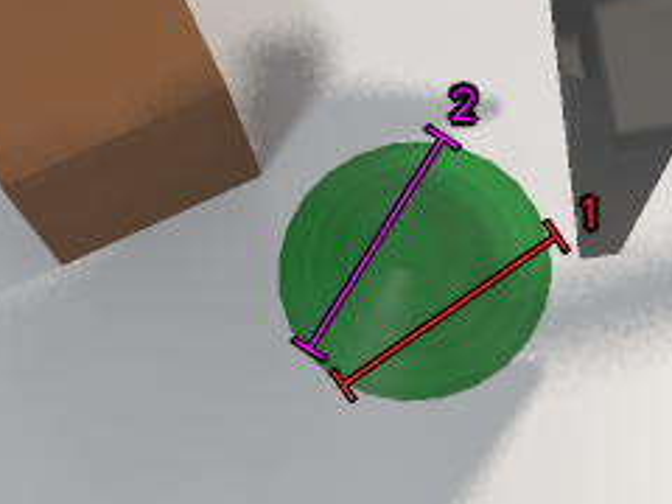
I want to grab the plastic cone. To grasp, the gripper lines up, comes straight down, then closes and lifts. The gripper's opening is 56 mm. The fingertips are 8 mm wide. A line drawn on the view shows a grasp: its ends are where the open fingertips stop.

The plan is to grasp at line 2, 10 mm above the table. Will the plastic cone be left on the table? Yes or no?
Yes
